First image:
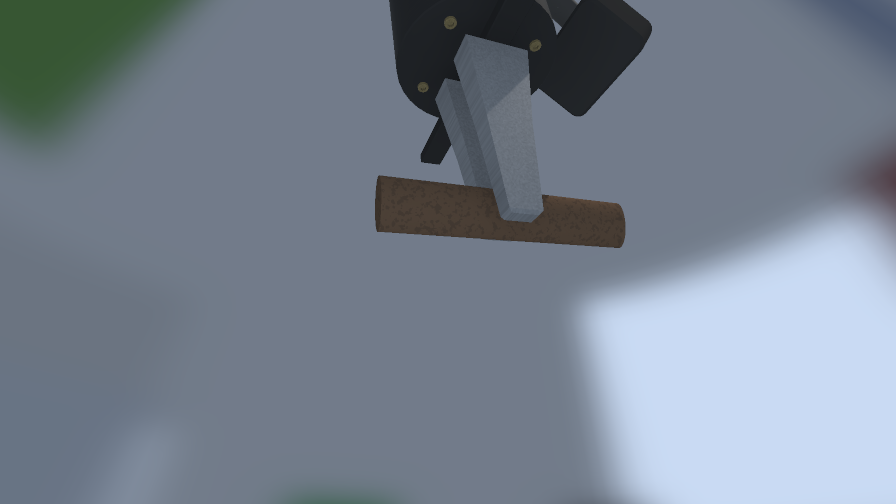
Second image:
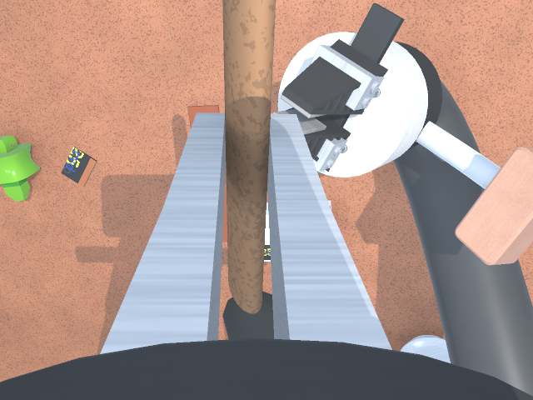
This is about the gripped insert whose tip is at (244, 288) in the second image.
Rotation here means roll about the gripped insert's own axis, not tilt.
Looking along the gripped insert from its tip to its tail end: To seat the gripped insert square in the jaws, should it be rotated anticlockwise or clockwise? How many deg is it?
17 degrees anticlockwise
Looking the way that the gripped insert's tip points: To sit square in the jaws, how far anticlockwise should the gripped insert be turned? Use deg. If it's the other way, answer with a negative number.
-17
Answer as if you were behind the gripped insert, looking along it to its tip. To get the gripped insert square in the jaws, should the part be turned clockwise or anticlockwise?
clockwise
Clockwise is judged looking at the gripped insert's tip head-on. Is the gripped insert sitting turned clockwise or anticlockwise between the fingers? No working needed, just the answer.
clockwise
